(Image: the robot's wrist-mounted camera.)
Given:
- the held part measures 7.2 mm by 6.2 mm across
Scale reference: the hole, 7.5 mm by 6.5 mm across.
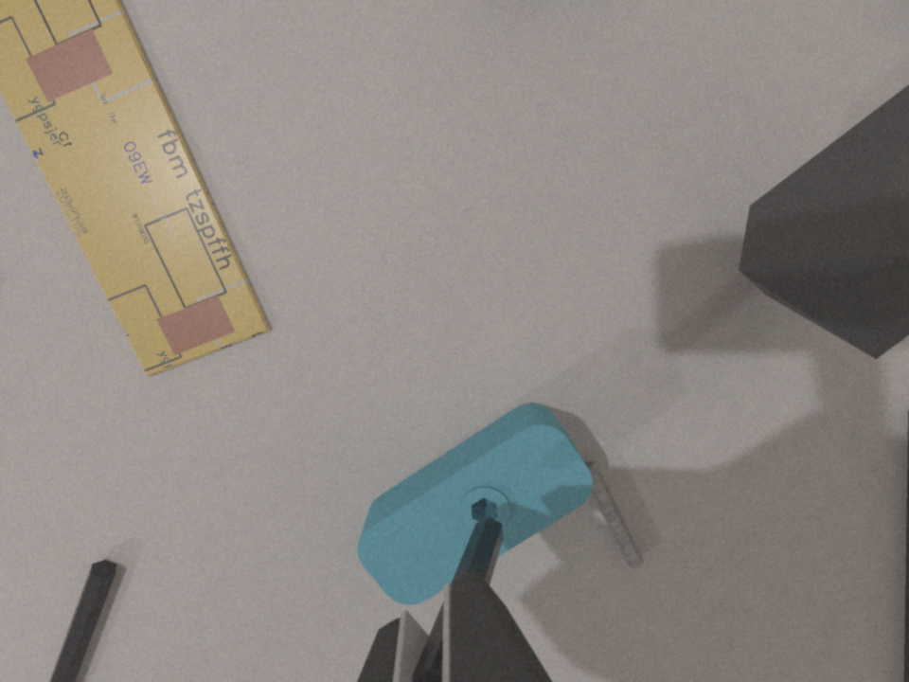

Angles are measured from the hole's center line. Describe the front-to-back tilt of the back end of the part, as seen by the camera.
Leaning toward the camera

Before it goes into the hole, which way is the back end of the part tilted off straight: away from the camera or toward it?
The back end is tilted 6.0° toward the camera.

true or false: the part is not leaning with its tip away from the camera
false

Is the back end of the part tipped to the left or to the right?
left

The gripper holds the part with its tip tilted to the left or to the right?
The tip is tilted to the right.

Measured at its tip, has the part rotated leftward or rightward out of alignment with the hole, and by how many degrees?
Rightward, 12.5°

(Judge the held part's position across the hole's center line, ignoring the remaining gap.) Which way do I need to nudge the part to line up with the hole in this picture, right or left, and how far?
Left, 0.9 mm

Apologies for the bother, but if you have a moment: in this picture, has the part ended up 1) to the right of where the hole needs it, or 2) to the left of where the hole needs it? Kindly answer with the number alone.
1

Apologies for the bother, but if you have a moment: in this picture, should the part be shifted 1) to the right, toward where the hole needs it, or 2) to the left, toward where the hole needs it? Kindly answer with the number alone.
2
